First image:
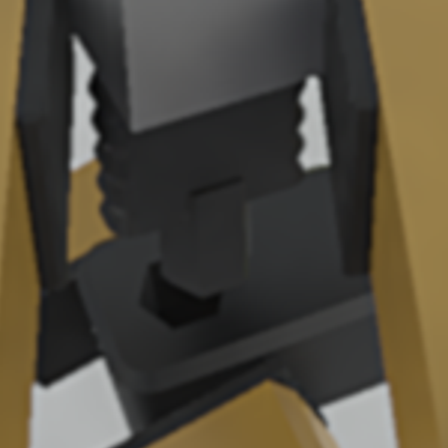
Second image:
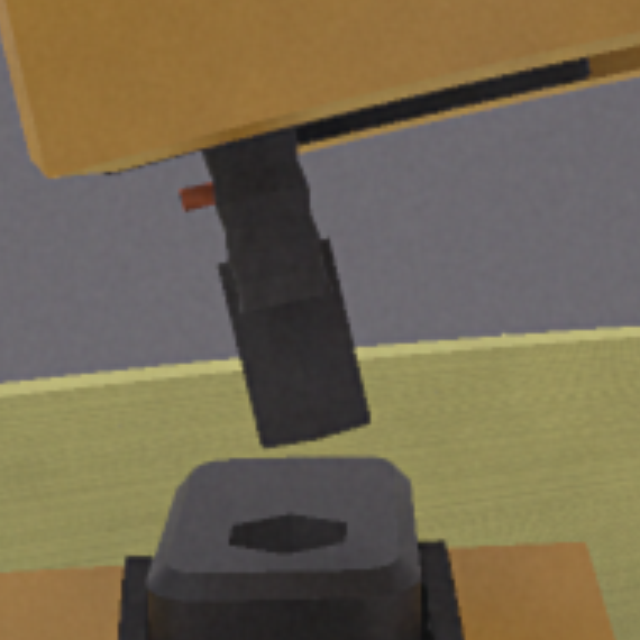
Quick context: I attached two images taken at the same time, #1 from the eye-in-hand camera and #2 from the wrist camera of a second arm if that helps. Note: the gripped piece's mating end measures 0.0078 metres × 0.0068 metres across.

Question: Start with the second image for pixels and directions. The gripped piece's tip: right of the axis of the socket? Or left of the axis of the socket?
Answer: right
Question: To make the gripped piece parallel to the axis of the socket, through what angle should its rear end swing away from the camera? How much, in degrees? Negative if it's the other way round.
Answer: -9
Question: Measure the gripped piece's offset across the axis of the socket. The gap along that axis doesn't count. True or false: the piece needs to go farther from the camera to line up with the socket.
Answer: False
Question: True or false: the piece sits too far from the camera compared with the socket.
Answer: True
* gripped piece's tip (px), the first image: (206, 264)
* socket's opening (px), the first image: (182, 289)
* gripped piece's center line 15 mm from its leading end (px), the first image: (200, 127)
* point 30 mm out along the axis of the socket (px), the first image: (136, 79)
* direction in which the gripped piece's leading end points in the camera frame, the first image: [0.01, 0.77, 0.64]
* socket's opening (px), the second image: (288, 533)
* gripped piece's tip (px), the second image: (315, 433)
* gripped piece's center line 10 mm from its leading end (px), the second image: (278, 273)
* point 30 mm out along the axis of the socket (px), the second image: (271, 32)
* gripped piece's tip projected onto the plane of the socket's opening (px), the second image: (318, 522)
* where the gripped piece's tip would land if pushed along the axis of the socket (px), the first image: (212, 297)
